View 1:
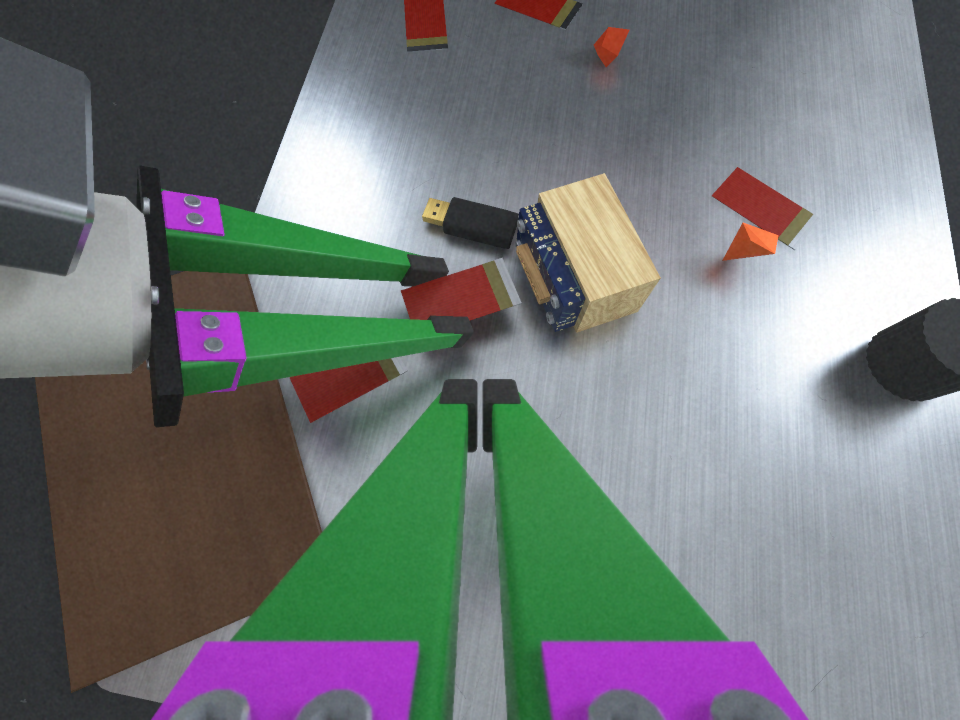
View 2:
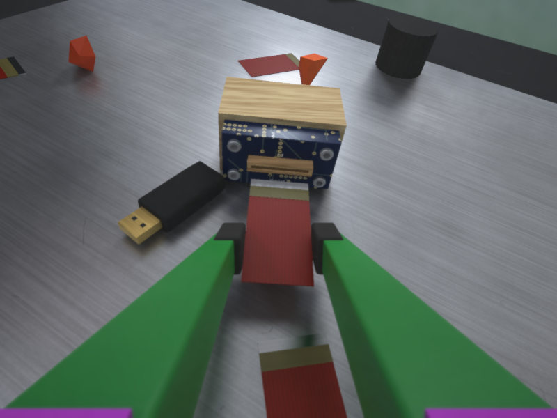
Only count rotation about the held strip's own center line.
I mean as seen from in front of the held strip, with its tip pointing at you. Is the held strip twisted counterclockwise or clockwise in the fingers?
counterclockwise

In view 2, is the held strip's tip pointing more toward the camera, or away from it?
away

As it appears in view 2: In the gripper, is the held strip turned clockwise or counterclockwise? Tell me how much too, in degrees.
clockwise, 6°

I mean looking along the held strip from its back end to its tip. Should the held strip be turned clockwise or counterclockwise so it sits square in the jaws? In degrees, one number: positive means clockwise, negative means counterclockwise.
-6
